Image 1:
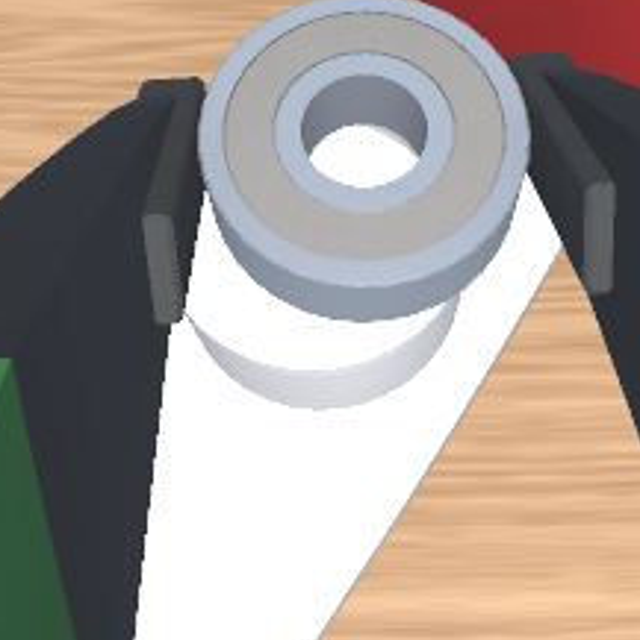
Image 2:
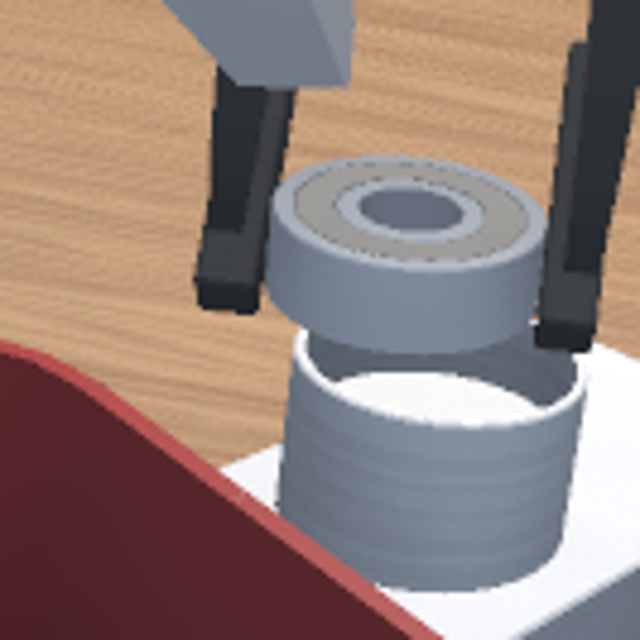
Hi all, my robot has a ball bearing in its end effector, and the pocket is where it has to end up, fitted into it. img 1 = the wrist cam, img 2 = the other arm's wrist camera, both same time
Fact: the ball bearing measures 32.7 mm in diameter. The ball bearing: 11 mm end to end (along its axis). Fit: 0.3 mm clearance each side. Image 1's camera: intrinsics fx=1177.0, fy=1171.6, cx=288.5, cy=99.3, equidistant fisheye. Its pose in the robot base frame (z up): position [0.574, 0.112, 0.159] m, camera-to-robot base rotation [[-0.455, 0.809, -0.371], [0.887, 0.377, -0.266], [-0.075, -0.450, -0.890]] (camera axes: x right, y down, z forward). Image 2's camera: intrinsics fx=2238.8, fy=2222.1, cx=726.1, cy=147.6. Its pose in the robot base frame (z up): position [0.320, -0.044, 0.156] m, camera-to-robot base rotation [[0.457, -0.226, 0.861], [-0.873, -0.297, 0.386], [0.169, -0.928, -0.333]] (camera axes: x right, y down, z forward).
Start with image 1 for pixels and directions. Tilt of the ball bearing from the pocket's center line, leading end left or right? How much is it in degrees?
Left, 1°
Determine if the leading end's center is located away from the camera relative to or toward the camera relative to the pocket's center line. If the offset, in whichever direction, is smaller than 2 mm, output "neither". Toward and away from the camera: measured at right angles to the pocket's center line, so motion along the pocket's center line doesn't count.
neither
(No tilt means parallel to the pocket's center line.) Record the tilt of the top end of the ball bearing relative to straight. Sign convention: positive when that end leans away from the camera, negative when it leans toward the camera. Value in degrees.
2°
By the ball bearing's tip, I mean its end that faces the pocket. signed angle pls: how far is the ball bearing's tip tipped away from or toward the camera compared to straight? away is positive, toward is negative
-2°
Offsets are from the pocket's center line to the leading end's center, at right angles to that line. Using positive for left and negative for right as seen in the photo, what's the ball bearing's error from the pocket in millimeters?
-6 mm
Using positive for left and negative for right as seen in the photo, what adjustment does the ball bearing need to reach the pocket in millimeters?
+6 mm
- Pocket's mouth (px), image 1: (312, 212)
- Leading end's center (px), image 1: (364, 176)
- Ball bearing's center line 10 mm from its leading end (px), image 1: (364, 132)
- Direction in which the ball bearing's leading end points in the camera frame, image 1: [0.06, 0.49, 0.87]
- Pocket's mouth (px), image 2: (443, 355)
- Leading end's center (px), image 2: (402, 289)
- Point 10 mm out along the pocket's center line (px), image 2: (453, 282)
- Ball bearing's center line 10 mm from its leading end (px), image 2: (410, 215)
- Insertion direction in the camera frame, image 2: [-0.17, 0.93, 0.33]
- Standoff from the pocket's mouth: 8 mm
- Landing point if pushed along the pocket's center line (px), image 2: (394, 350)
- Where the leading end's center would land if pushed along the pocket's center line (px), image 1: (365, 205)
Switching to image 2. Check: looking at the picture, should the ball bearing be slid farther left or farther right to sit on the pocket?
Farther right
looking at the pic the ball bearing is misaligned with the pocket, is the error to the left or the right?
to the left
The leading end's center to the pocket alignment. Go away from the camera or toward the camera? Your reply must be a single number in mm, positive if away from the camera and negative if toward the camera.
0
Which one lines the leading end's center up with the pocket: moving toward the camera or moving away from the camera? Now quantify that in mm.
0 mm
